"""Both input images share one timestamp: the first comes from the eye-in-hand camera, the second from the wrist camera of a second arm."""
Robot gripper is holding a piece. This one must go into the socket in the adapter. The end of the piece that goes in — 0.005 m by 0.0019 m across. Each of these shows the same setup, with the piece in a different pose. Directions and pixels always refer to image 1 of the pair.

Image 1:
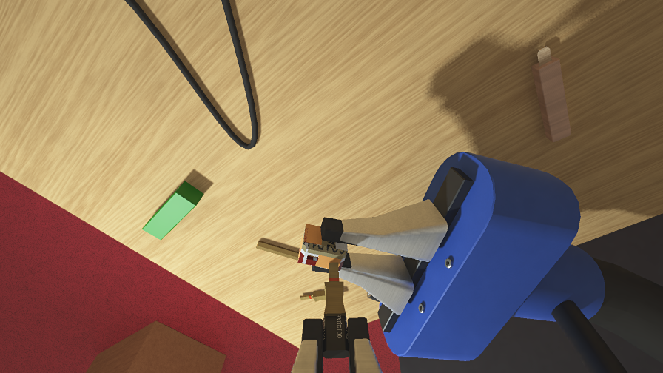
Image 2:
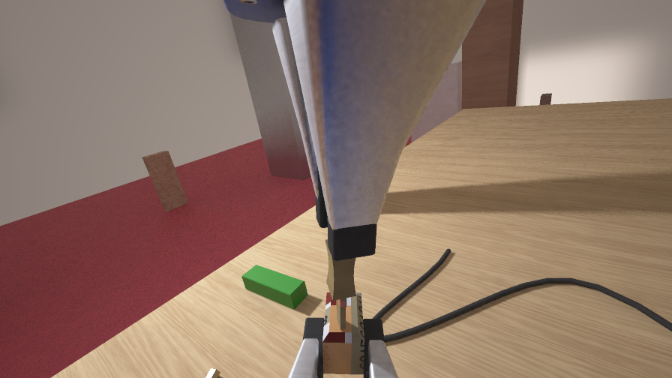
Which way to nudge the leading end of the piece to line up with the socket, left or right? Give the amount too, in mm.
10.8 mm left
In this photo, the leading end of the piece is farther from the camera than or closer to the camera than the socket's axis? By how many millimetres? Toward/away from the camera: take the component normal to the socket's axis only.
3.4 mm farther
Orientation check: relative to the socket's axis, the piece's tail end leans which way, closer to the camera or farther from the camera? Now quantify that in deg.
0.4 degrees farther
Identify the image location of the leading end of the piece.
(333, 263)

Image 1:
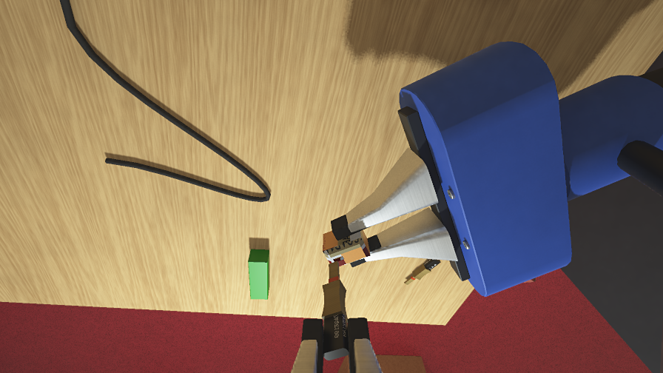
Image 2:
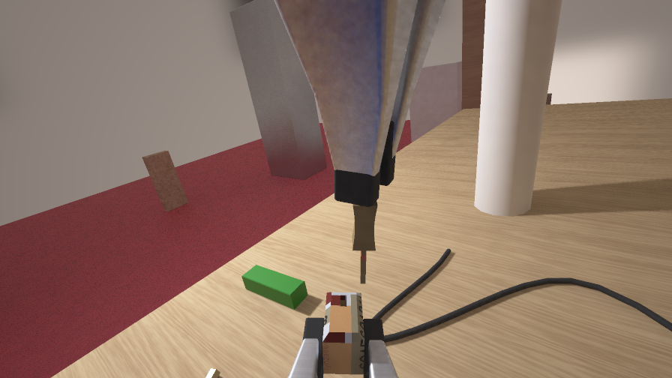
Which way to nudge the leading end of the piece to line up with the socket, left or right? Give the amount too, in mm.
2.7 mm right
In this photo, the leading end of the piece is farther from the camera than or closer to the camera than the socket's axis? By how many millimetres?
6.5 mm closer
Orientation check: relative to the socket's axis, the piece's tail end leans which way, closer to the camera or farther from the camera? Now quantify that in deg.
0.7 degrees farther
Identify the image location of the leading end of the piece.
(333, 263)

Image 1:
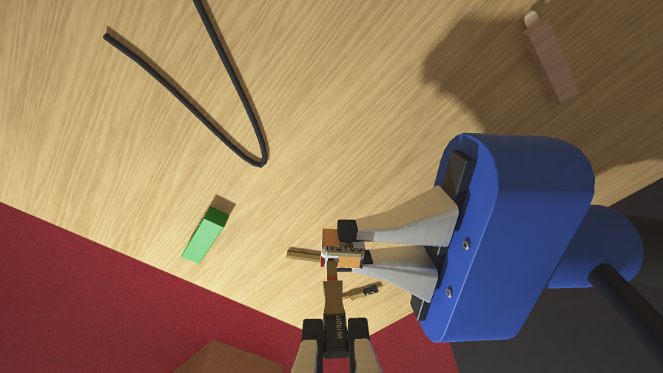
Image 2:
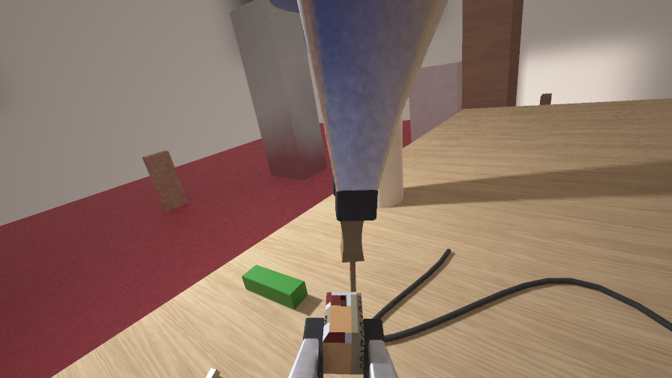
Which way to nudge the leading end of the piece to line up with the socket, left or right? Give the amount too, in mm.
1.0 mm right
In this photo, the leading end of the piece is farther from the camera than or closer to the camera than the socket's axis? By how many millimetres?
3.6 mm closer
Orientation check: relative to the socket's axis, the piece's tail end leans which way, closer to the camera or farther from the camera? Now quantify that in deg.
2.6 degrees farther
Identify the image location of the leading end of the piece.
(331, 261)

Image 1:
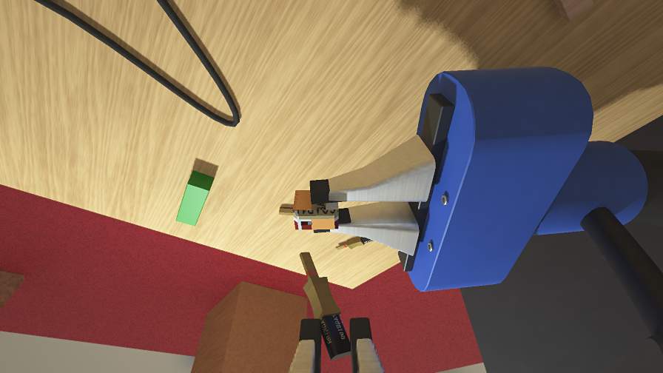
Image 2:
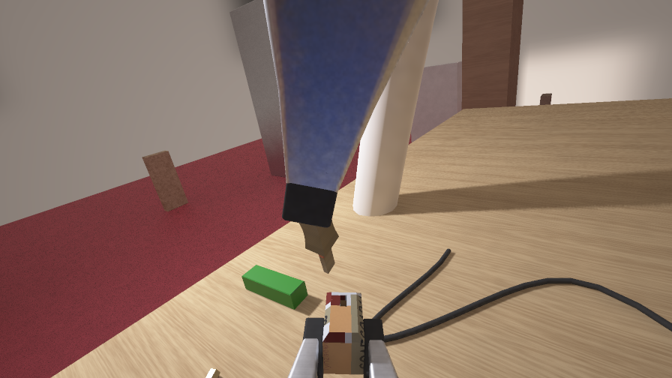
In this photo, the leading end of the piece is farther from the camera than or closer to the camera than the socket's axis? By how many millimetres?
5.3 mm farther
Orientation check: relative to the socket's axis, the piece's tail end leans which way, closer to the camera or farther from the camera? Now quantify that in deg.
4.6 degrees farther
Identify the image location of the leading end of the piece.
(304, 253)

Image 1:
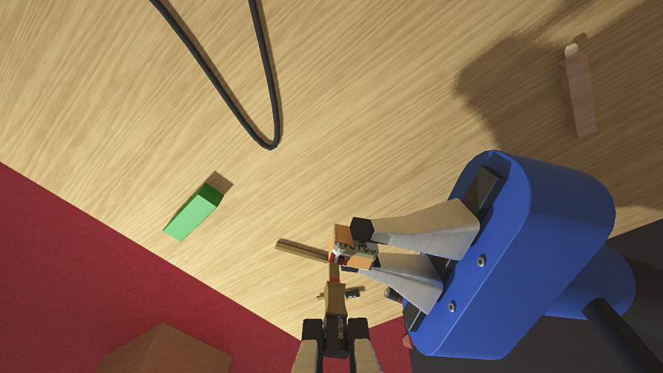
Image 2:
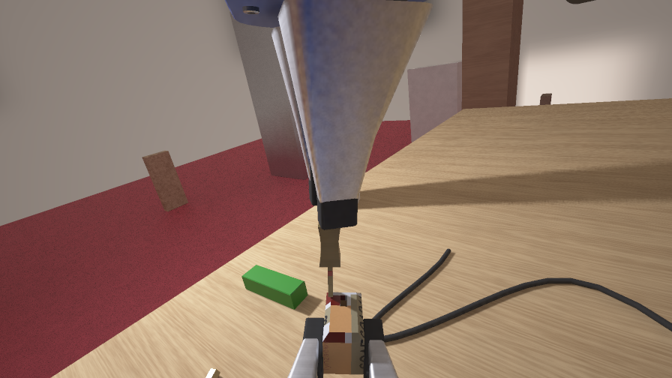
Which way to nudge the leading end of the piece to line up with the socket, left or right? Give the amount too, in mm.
5.4 mm right
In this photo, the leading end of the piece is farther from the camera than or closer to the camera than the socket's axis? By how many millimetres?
3.8 mm farther
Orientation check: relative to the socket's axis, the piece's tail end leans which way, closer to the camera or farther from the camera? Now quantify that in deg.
0.0 degrees
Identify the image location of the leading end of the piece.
(333, 264)

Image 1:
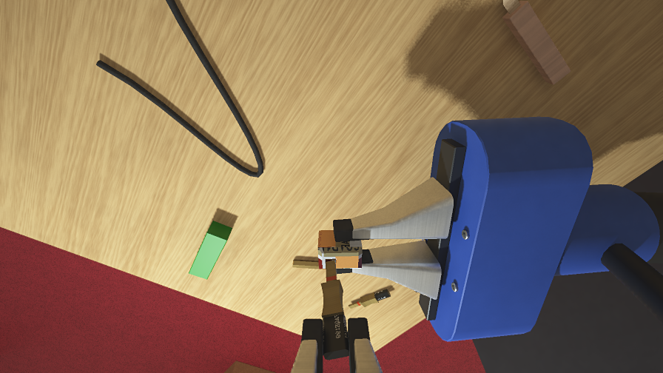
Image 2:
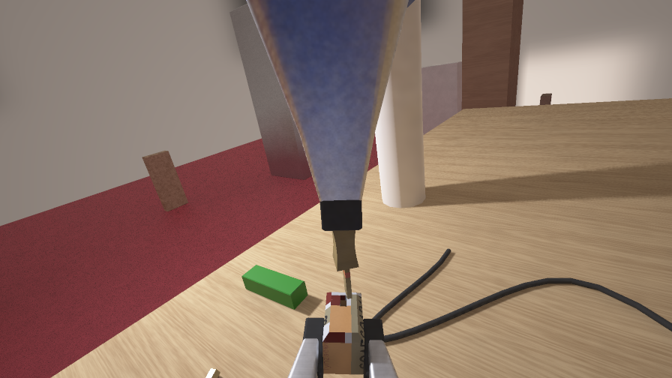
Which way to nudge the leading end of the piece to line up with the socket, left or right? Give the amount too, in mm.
0.1 mm right
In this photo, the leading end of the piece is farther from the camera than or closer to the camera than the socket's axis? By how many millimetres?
1.8 mm closer
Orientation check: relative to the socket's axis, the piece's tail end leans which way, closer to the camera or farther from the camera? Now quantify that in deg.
4.7 degrees farther
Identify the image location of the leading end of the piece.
(330, 262)
